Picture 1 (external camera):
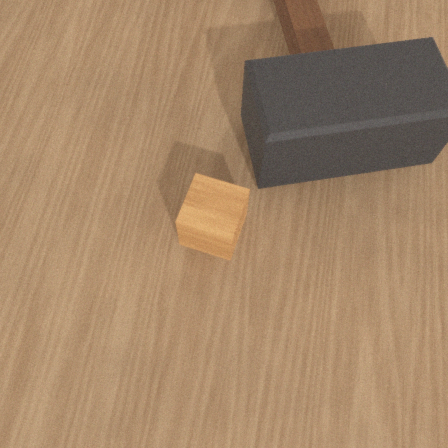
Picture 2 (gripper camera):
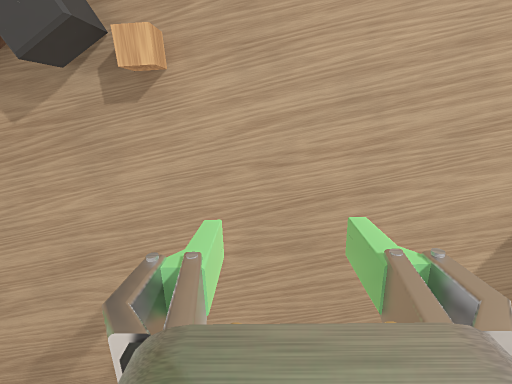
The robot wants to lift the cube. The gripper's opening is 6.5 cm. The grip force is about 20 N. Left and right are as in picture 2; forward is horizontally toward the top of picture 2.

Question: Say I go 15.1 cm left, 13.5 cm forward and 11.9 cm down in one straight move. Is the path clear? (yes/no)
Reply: no
